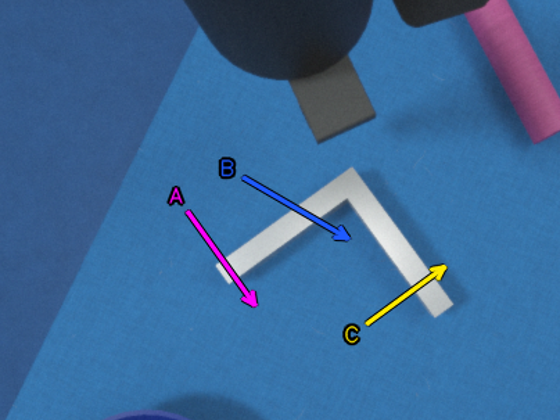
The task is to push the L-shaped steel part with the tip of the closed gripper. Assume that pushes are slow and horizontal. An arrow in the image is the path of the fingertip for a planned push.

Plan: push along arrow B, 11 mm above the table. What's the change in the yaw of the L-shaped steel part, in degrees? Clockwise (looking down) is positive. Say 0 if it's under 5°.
0
